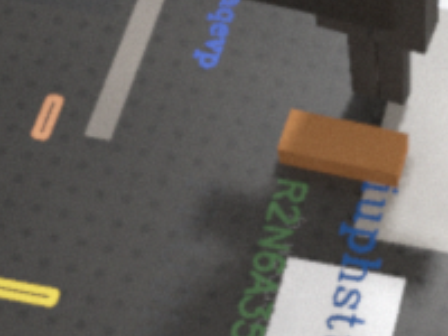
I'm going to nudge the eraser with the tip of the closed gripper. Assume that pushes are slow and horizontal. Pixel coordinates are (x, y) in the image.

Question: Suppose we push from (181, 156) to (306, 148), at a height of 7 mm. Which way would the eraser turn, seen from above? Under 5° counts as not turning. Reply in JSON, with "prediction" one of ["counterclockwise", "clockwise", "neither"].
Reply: {"prediction": "neither"}
